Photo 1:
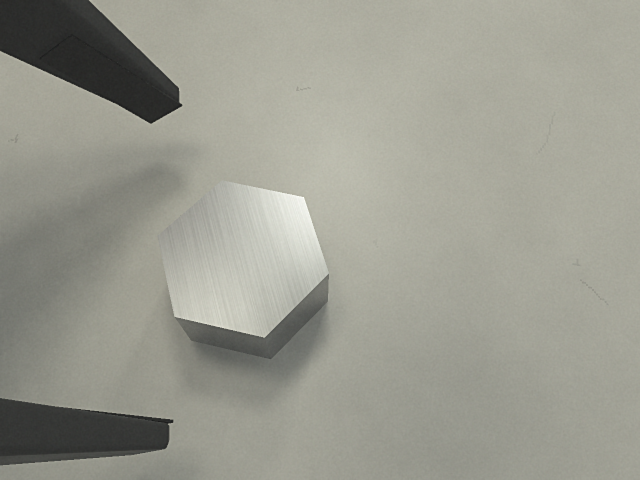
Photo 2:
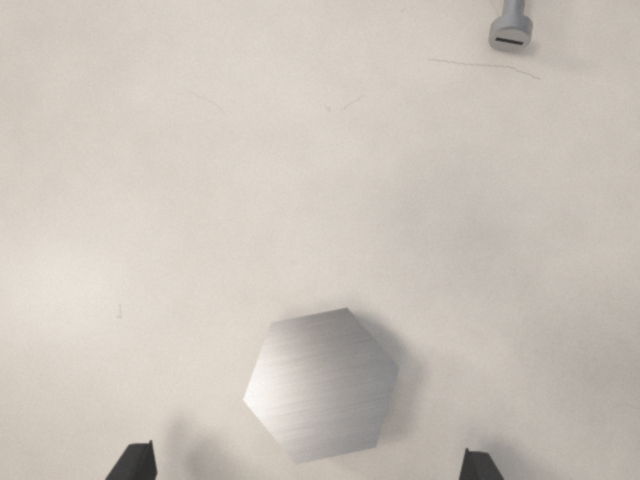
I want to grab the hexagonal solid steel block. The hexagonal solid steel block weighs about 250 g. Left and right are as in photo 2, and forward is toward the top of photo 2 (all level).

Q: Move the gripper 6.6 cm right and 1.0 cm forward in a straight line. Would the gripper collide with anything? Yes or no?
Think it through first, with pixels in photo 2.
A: Path of the gripper's tip: [309, 460] to [529, 424]
Height above the table: 2.0 cm to 2.0 cm
After 3.4 cm, a finger hits the hexagonal solid steel block at [269, 430].
Answer: Yes
